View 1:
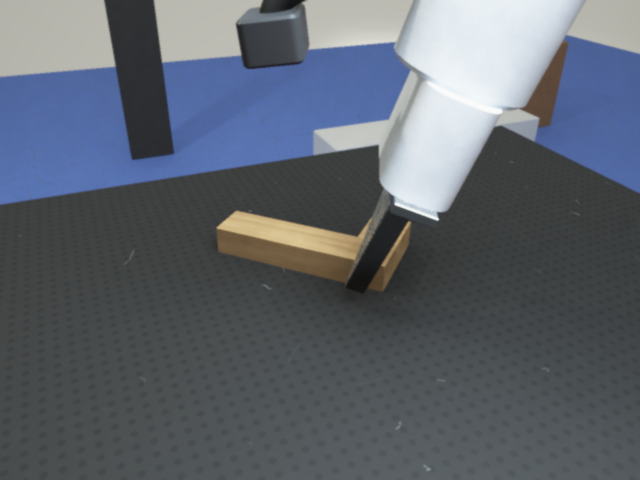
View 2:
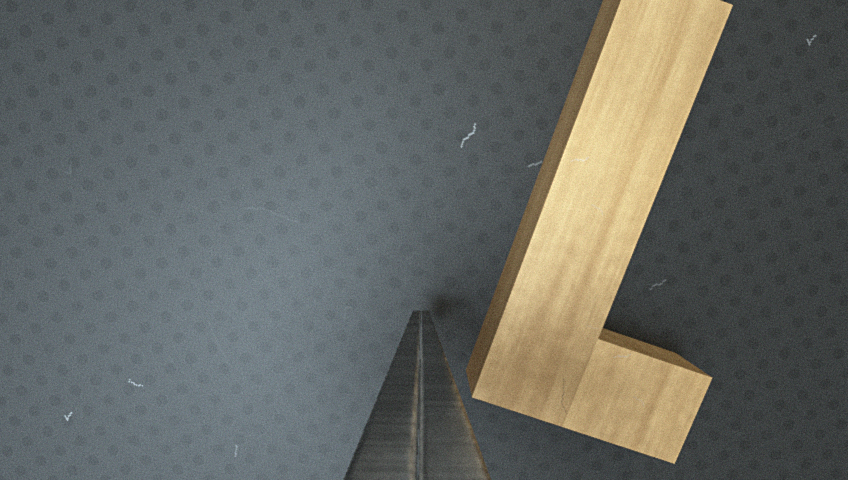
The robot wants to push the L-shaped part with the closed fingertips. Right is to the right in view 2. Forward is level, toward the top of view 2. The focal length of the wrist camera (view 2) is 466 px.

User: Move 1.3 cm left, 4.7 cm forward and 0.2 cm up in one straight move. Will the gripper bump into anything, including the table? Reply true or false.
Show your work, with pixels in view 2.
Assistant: Path of the gripper's tip: (420, 325) to (375, 173)
Height above the table: 1.2 cm to 1.4 cm
Nothing is in the way.
Answer: false

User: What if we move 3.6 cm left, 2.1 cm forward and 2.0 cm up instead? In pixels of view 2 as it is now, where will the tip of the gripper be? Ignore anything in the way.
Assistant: (284, 269)

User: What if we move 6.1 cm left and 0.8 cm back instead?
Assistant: (225, 349)
